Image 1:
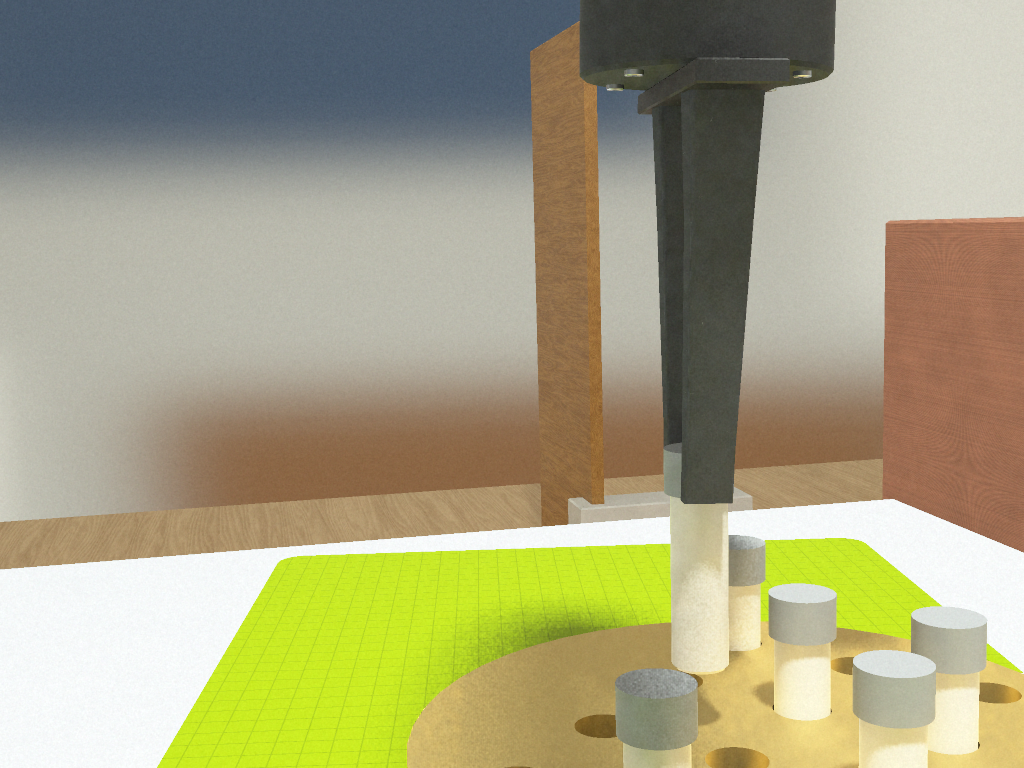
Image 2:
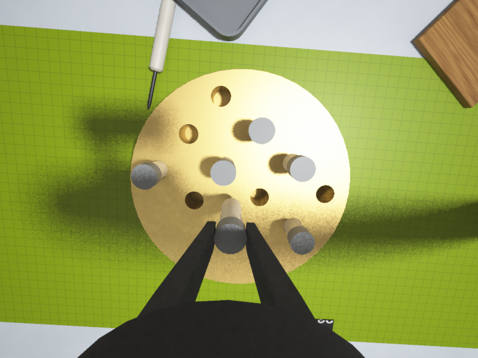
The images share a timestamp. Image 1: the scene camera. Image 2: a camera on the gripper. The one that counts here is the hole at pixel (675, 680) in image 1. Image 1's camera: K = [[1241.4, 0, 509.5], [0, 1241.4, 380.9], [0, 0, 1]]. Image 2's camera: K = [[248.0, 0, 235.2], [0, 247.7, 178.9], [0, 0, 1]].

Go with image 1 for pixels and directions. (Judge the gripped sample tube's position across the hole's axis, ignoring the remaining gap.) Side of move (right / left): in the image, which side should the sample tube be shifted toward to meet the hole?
Left
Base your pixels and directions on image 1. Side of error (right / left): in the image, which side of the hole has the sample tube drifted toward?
Right
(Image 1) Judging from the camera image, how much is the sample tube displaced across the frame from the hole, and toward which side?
7 mm toward the right
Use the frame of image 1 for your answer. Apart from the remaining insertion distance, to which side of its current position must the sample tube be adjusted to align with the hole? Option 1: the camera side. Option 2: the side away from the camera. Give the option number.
2
